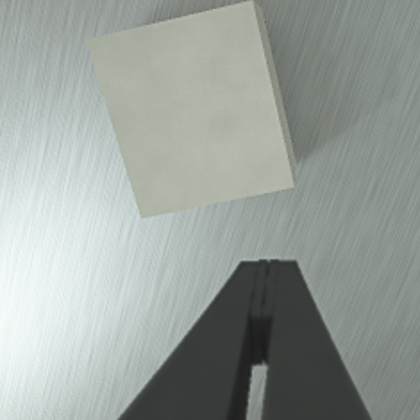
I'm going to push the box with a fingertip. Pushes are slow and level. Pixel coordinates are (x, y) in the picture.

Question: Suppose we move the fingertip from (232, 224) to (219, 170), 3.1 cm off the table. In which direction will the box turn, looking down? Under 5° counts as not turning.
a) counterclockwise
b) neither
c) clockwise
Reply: b

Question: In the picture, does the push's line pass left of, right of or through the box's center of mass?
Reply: Through it

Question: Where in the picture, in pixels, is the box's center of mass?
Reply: (203, 109)

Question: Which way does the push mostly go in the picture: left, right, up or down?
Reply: up
